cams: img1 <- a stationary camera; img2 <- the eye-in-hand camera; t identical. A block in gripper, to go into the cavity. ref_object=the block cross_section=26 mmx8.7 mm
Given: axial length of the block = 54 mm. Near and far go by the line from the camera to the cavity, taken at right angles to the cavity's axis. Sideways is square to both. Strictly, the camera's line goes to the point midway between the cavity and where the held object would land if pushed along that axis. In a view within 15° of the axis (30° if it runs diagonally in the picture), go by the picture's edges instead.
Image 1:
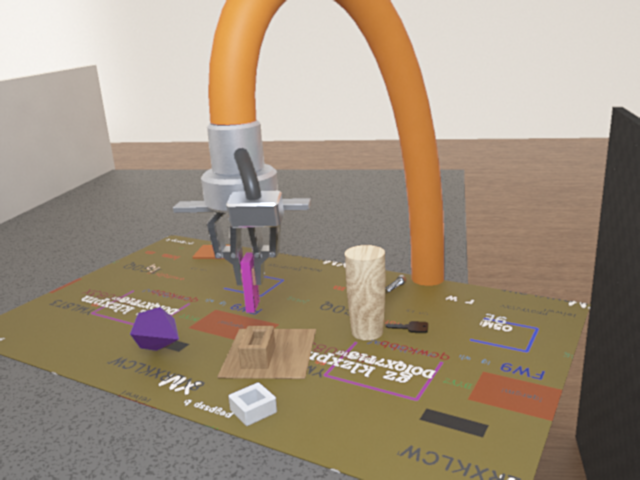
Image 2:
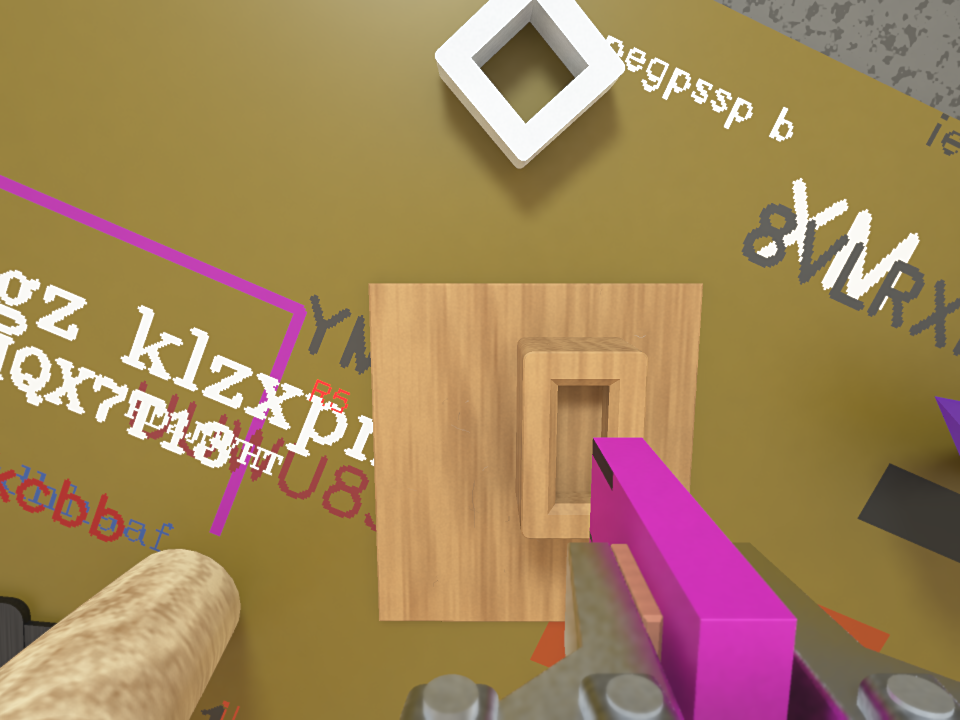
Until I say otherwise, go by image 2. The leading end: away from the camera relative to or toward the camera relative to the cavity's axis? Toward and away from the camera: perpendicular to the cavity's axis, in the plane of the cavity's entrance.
toward

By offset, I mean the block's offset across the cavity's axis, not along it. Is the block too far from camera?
No

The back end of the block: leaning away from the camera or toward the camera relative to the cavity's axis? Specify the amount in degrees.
0°

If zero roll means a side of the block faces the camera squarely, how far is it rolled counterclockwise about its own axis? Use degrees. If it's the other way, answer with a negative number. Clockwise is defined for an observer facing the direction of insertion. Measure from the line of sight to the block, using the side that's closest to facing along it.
-28

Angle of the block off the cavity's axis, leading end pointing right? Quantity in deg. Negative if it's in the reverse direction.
0

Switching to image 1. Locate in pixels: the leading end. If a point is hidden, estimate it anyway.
(253, 306)

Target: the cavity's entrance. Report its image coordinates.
(256, 336)

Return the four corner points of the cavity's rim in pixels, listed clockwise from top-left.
(253, 329), (264, 329), (259, 343), (247, 343)

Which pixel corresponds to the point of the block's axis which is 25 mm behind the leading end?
(250, 284)

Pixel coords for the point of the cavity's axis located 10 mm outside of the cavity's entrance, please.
(255, 328)

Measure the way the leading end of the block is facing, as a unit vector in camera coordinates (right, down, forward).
[0.05, 0.93, 0.35]

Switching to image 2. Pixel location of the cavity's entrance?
(583, 448)

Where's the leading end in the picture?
(614, 506)

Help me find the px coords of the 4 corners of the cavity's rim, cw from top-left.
(558, 387), (611, 387), (606, 507), (556, 507)

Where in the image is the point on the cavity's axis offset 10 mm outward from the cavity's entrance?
(590, 462)

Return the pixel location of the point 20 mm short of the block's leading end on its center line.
(643, 561)

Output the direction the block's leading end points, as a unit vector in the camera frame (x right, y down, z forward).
[0.00, -0.18, 0.98]

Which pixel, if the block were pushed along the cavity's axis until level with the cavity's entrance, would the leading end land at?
(583, 445)

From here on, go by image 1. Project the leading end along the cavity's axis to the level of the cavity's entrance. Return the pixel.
(256, 337)

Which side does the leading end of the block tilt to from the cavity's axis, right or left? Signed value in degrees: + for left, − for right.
0

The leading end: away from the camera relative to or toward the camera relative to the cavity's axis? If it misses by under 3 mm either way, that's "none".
none

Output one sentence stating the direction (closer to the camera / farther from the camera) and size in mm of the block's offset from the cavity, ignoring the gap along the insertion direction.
The block is 0.7 mm closer to the camera.
